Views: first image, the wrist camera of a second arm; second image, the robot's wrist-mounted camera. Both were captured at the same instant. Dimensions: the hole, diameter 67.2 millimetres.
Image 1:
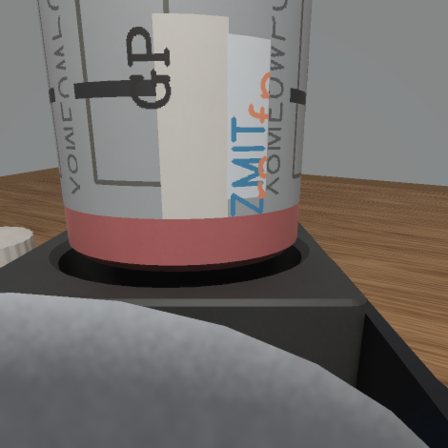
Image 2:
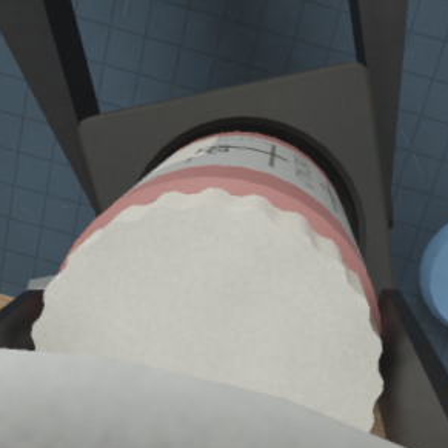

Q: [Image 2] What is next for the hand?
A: It's lined up and straight, so push it straight in.
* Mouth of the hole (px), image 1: [182, 244]
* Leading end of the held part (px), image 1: [185, 239]
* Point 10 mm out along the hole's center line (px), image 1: [181, 209]
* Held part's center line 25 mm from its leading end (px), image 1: [182, 145]
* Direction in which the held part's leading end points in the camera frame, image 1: [0.00, 0.94, 0.34]
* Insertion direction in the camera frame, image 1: [0.00, 0.94, 0.34]
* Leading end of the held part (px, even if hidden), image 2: [240, 240]
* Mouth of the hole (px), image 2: [245, 243]
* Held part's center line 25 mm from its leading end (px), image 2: [234, 265]
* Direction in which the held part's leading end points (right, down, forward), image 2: [0.03, -0.39, 0.92]
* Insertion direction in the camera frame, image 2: [0.02, -0.39, 0.92]
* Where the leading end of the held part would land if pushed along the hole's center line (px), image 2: [241, 239]
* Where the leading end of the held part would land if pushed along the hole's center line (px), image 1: [186, 246]
